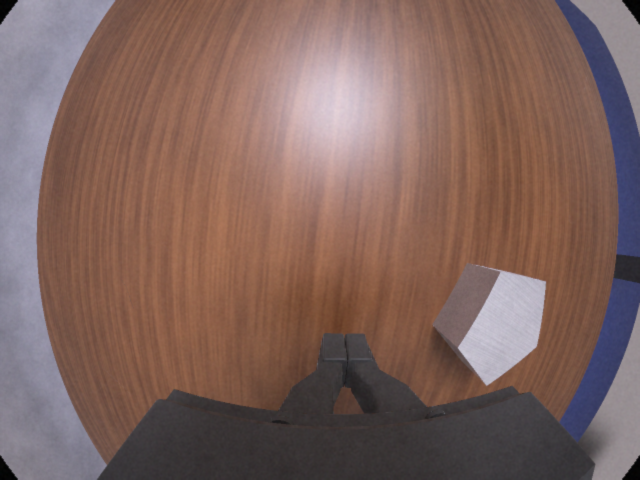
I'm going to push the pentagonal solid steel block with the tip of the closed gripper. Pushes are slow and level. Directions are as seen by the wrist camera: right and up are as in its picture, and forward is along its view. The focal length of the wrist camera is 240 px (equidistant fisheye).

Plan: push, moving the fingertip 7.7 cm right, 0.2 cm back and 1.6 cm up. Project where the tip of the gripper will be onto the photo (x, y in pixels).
(502, 298)

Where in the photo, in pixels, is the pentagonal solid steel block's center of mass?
(494, 320)

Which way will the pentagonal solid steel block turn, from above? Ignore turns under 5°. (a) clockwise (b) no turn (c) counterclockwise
a
